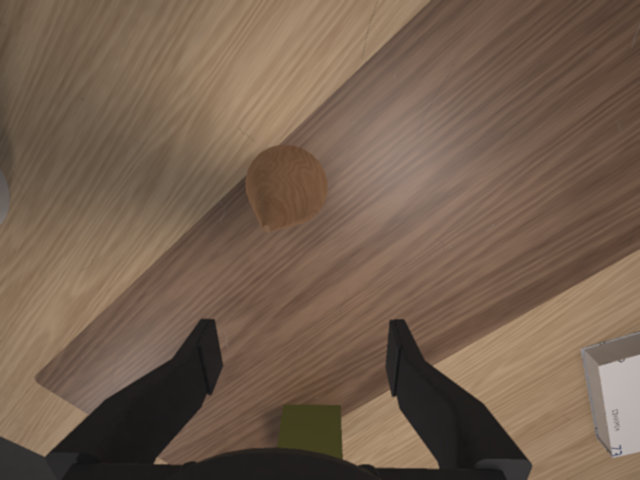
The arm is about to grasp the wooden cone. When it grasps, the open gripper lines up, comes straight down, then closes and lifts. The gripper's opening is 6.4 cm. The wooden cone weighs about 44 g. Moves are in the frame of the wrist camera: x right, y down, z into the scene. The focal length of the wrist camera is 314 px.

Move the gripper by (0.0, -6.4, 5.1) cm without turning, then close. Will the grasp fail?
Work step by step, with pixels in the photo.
Open fingertips: (248, 194) and (366, 193)
Their height above the table: 5.0 cm
Way in: clear.
The fingers overlap it by 2.9 cm from their tips.
Width at the pads: 2.2 cm
Once gripped, the pads press on it about 20° from head-on.
Weight: about 44 g
Center of mass: (282, 195), 0.4 cm horizontally from the middle of where it's gripped
The pads can hold that.
Answer: No

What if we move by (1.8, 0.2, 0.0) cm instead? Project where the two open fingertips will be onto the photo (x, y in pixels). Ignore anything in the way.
(265, 347) and (433, 348)

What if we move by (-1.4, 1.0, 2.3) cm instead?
(205, 347) and (345, 348)

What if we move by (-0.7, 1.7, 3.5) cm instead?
(227, 354) and (357, 355)

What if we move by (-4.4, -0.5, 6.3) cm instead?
(179, 299) and (288, 299)

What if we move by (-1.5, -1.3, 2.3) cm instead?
(202, 298) and (342, 298)

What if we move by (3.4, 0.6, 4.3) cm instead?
(311, 327) and (435, 327)

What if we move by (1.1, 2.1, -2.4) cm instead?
(229, 436) and (439, 438)

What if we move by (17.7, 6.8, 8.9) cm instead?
(527, 400) and (625, 401)
